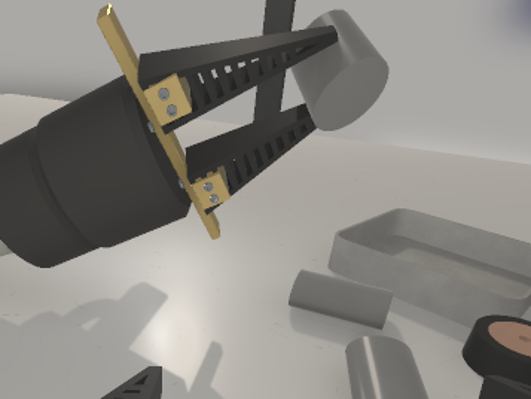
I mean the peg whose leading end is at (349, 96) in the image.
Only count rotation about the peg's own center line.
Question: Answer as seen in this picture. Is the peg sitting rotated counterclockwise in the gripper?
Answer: yes

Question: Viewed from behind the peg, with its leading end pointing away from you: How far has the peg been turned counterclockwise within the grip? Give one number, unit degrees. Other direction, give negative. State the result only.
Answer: -23

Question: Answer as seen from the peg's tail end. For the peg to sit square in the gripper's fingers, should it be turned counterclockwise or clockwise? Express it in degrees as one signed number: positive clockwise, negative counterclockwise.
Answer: -23

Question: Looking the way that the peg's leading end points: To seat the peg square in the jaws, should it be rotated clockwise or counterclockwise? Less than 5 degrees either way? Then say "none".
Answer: counterclockwise
